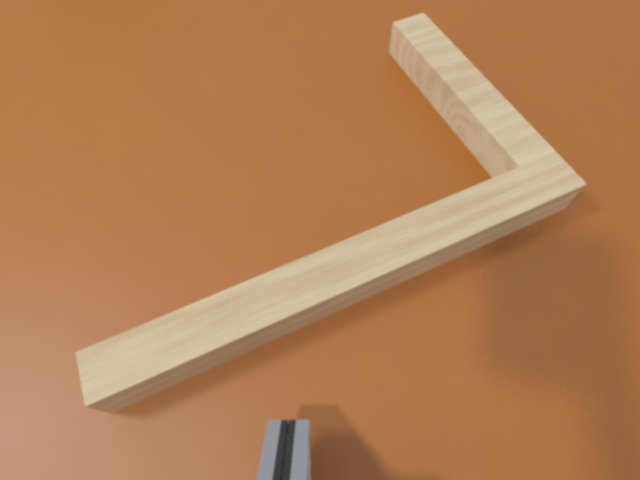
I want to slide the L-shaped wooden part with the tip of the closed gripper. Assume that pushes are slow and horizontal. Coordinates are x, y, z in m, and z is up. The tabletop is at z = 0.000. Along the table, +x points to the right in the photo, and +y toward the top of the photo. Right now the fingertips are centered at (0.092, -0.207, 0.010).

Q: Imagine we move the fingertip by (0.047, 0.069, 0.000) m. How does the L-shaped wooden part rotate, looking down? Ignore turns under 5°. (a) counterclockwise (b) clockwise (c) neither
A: c

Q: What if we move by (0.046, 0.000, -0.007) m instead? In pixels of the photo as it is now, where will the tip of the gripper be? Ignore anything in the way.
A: (461, 451)
